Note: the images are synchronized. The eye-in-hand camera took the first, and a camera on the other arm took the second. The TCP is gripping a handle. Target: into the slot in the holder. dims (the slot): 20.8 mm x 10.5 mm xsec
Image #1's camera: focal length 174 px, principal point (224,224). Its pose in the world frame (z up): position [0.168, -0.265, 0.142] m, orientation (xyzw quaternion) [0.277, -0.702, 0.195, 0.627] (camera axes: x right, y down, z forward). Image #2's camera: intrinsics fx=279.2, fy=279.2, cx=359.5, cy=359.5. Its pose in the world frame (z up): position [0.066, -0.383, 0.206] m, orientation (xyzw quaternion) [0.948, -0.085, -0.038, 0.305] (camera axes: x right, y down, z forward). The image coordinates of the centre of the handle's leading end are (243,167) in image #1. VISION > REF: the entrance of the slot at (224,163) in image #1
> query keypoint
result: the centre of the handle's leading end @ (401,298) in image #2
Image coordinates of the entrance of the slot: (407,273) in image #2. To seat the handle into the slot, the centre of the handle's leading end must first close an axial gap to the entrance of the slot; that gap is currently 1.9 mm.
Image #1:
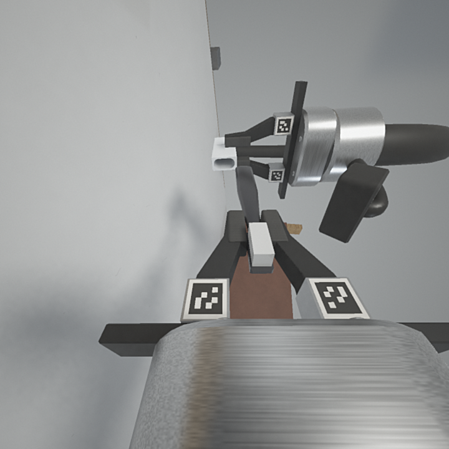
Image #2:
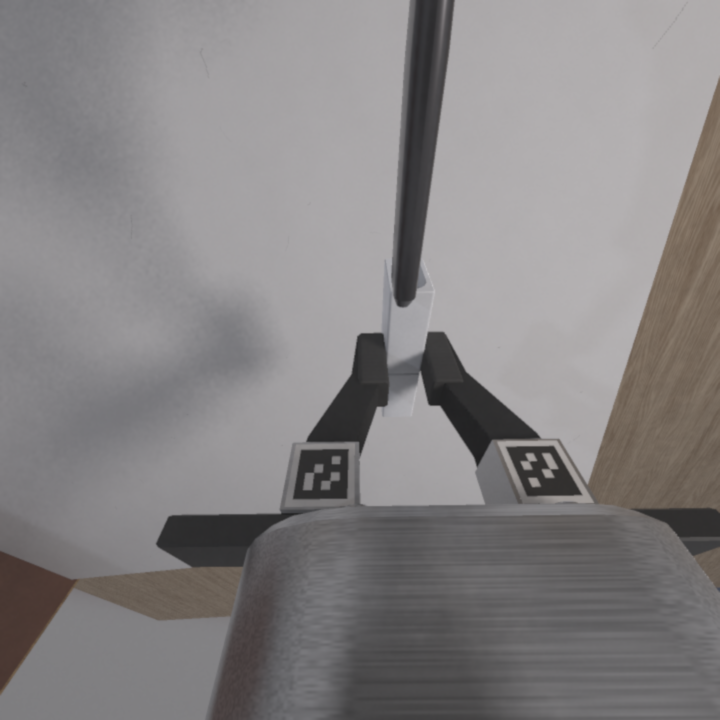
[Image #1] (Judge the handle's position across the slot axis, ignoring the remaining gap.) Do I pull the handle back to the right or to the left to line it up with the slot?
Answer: left

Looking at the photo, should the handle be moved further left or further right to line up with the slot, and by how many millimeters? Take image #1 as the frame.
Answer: Further left, 18 mm

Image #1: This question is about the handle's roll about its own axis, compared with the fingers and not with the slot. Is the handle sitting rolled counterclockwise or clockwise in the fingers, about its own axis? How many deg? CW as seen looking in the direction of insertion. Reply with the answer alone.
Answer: 0°

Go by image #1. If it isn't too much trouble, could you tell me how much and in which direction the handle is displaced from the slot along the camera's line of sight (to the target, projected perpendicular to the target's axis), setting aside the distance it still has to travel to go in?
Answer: 5 mm away from the camera

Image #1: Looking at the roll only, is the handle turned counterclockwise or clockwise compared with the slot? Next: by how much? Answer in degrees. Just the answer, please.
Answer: 2° clockwise

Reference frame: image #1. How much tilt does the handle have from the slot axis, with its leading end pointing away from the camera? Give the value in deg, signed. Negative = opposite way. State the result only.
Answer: 0
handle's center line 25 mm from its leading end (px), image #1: (245,179)
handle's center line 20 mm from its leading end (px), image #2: (408,223)
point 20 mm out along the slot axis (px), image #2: (414,207)
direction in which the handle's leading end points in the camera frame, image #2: [0.02, 0.72, 0.70]
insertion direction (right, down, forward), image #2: [0.02, 0.72, 0.70]
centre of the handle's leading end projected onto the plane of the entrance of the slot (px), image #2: (401,303)
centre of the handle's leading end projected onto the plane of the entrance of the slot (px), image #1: (242,166)

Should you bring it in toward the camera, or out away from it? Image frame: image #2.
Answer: Out away from it
